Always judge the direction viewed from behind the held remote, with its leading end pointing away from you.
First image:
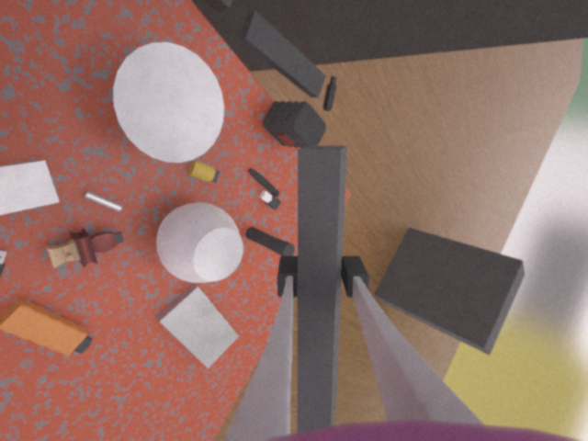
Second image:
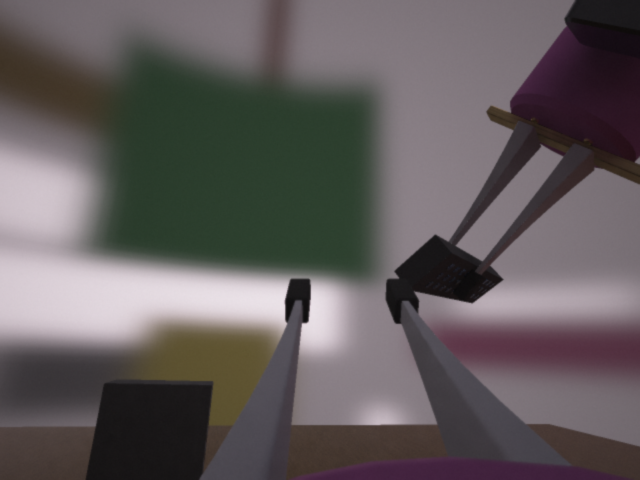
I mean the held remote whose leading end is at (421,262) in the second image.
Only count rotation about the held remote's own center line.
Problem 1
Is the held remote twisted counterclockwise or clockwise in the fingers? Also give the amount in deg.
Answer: counterclockwise, 12 degrees

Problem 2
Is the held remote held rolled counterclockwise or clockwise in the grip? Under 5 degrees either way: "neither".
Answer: counterclockwise
